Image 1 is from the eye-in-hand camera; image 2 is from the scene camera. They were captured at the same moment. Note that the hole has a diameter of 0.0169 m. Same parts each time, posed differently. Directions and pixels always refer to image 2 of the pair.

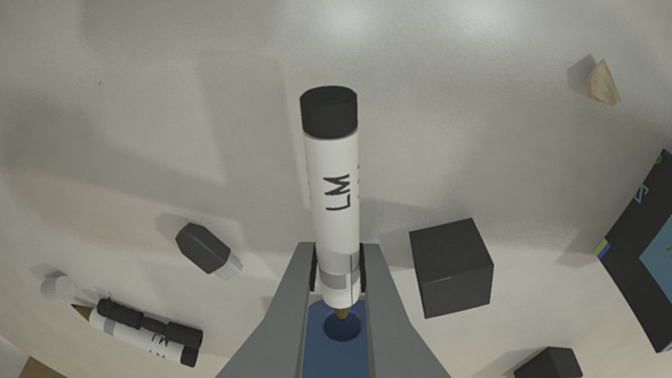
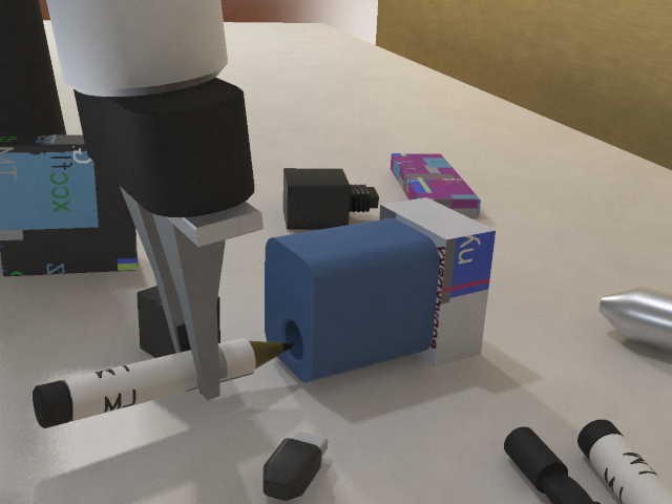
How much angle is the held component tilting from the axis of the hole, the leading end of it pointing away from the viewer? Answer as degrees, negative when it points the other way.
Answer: +4
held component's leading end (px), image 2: [291, 345]

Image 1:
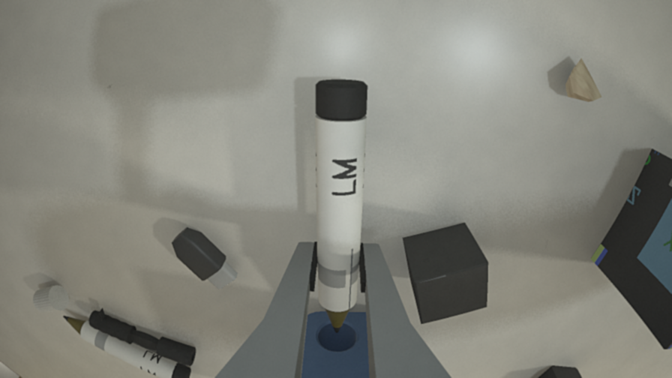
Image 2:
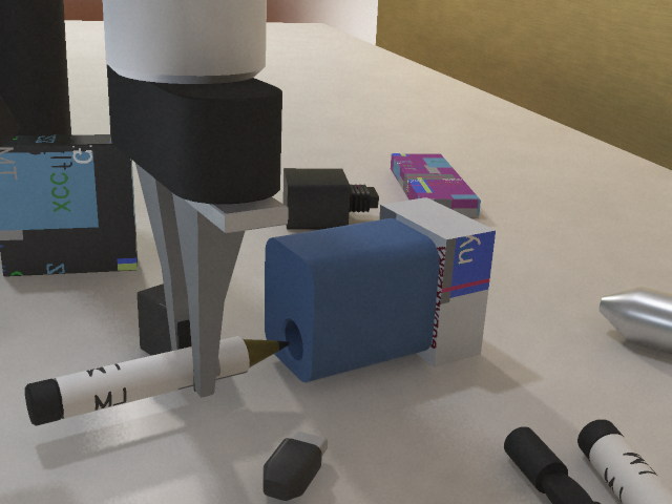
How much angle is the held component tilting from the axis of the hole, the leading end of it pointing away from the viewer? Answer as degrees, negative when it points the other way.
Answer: 0
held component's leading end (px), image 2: [288, 343]
